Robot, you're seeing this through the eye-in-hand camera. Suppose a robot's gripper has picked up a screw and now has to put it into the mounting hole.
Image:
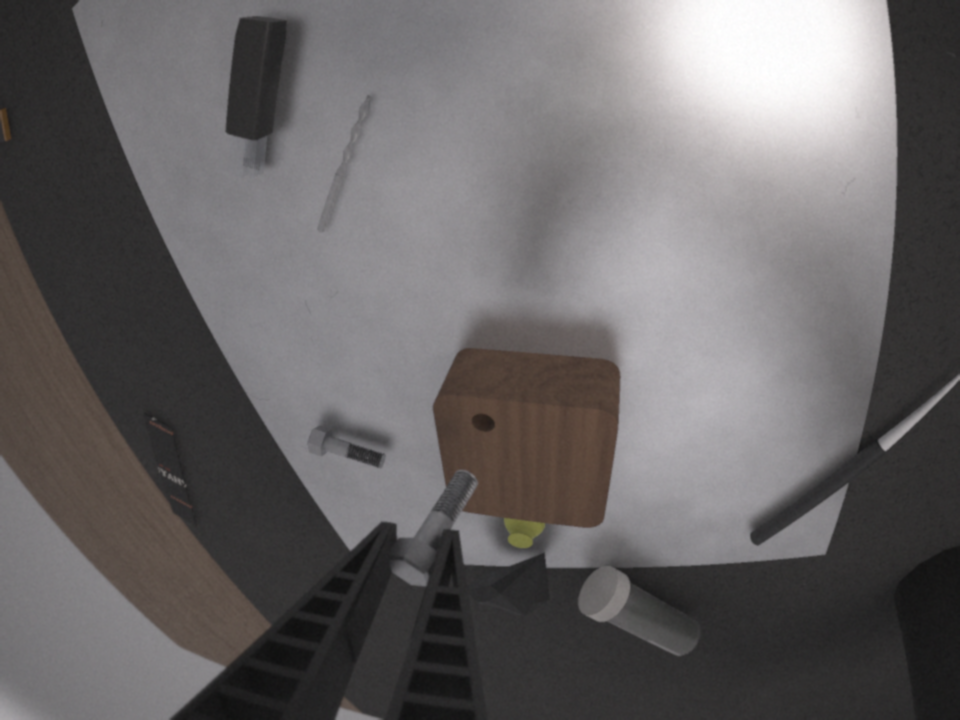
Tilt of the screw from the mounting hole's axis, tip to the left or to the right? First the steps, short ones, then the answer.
Tip at (466, 478)
30 mm back along its center line: (419, 553)
If it were straight, that would be at (439, 558)
The difference has a component of 19.9 px to the left
At about 3.68 px/mm, that's 19.9 / 3.68 = 5.4 mm
Its back end leans asin(5.4 / 30) = 10° that way, so its tip points to the right
So: Right
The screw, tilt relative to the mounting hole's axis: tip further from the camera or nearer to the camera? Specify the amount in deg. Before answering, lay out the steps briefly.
Tip at (466, 478)
30 mm back along its center line: (419, 553)
If it were straight, that would be at (439, 558)
The difference has a component of 3.0 px further from the camera
At about 1.78 px/mm, that's 3.0 / 1.78 = 1.7 mm
Its back end leans asin(1.7 / 30) = 3° that way, so its tip points nearer to the camera
So: 3° nearer
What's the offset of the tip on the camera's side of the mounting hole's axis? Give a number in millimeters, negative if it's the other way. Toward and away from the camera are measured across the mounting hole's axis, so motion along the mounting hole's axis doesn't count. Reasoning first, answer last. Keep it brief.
Tip at (466, 478), mounting hole at (483, 422)
Gap along the axis ≈ 27.1 mm
Pushed straight in, it lands at (486, 420)
Its miss has a component of 3.6 px nearer to the camera
Scale that way ≈ 2.07 px/mm
Offset = 3.6 / 2.07 = 1.7 mm
So: 1.7
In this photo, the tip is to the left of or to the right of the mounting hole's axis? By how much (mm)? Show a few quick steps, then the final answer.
Tip at (466, 478), mounting hole at (483, 422)
Gap along the axis ≈ 27.1 mm
Pushed straight in, it lands at (486, 420)
Its miss has a component of 2.2 px to the right
Scale that way ≈ 2.91 px/mm
Offset = 2.2 / 2.91 = 0.8 mm
So: 0.8 mm right
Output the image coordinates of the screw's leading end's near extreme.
(468, 471)
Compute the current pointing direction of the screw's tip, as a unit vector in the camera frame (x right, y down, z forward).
[0.41, -0.57, 0.71]
